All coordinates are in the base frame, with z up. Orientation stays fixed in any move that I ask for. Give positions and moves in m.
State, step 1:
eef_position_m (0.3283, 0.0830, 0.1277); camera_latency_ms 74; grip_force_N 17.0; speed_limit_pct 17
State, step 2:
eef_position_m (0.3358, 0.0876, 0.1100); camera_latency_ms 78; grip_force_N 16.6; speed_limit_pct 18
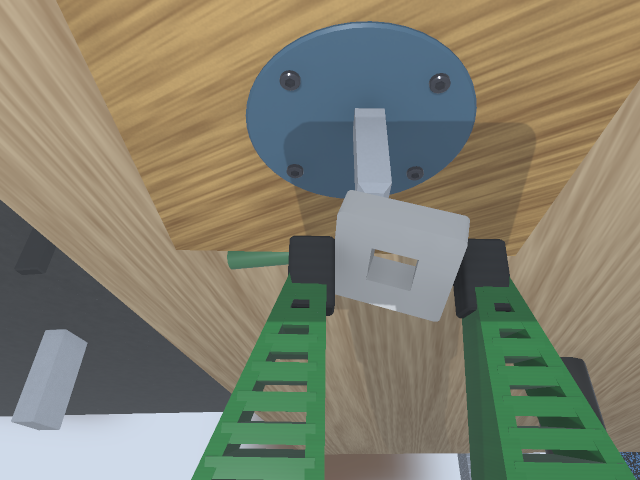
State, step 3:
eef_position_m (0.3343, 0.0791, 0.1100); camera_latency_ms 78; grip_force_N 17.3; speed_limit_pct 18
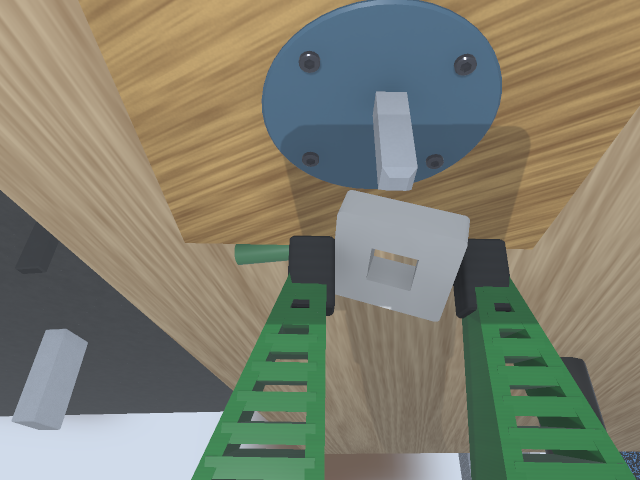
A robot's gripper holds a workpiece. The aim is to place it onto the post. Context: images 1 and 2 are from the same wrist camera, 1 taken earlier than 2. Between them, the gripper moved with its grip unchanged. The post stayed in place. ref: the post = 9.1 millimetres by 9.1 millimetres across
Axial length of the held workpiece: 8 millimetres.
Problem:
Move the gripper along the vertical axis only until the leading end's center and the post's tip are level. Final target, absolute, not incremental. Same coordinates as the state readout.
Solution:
(0.3343, 0.0791, 0.0881)

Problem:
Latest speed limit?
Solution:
18%

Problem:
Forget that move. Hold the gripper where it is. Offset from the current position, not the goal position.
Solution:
(0.0000, 0.0000, 0.0000)

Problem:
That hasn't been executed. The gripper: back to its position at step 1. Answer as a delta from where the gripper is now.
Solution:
(-0.0060, 0.0039, 0.0177)
